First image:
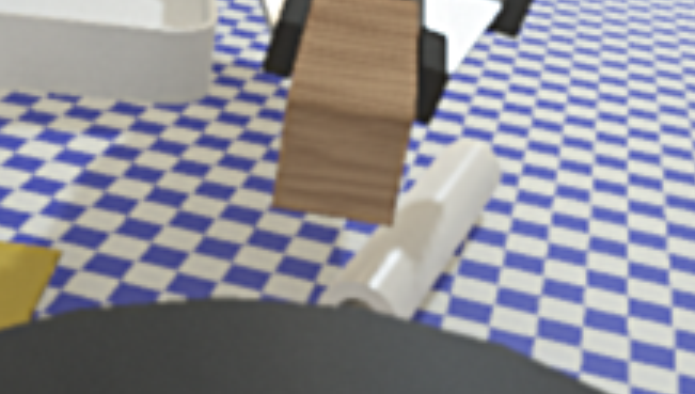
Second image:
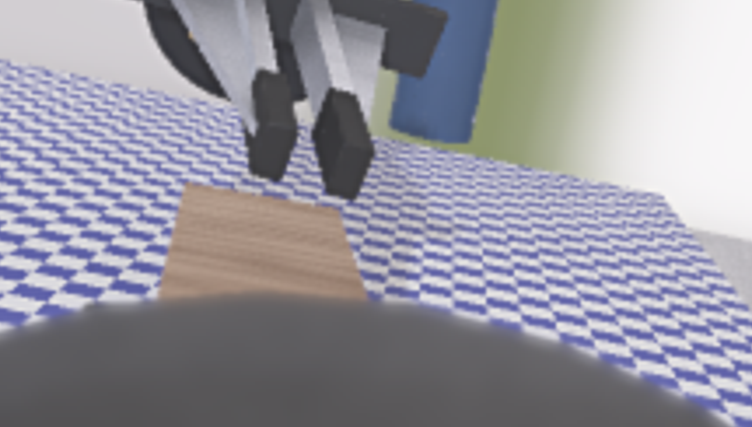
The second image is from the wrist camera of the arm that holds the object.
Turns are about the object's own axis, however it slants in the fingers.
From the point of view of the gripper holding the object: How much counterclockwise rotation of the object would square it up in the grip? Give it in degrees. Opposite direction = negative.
10
